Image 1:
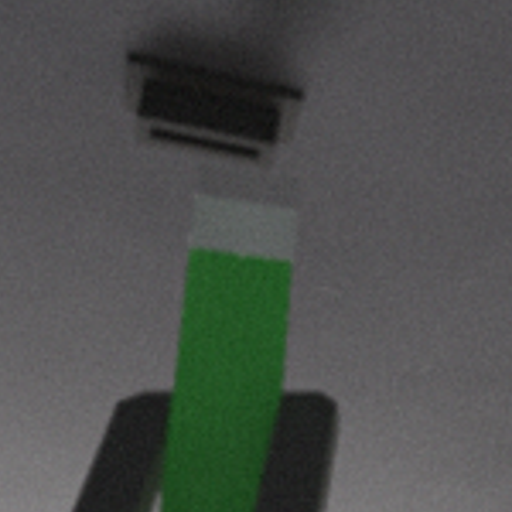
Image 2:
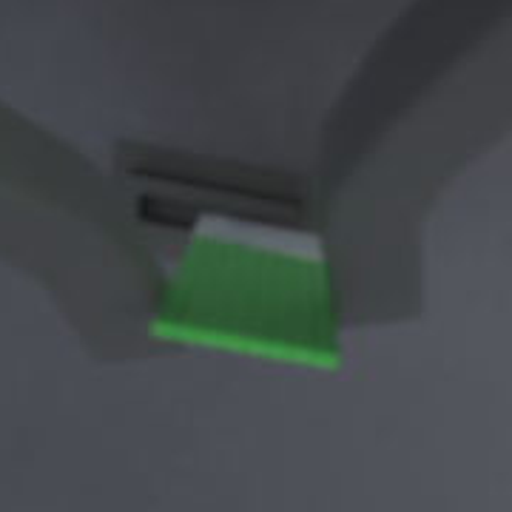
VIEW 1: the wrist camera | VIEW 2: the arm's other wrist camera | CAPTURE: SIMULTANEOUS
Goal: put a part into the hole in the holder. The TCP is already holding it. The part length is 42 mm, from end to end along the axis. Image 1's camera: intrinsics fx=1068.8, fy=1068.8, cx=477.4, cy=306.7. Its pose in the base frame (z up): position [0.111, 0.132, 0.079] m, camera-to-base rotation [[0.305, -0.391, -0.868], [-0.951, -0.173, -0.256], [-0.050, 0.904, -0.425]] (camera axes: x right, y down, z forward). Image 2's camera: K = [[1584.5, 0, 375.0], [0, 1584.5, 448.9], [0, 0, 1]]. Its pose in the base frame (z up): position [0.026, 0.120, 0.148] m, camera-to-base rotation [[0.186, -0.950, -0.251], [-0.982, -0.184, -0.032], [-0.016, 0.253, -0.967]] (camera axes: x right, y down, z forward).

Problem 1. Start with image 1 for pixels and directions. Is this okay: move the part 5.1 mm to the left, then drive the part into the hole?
Not yet. Tilt the part's rear end 3° to the left, pivoting on its tip. Then make that move, and slide it straight in.

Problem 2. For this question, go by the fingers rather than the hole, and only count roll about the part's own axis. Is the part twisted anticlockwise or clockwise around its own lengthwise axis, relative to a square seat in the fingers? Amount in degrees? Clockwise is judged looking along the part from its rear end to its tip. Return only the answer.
19° clockwise
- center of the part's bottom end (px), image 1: [249, 172]
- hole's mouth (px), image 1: [205, 144]
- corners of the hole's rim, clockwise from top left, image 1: [151, 127], [259, 150], [256, 159], [150, 137]
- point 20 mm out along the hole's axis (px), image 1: [173, 311]
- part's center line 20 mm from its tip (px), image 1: [233, 344]
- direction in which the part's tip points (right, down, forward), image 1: [0.00, -0.92, 0.39]
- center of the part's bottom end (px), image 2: [265, 233]
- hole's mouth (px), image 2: [207, 220]
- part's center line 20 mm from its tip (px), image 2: [257, 277]
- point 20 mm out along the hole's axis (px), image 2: [173, 252]
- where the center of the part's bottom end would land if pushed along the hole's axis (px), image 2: [267, 230]
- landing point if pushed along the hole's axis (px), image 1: [252, 153]
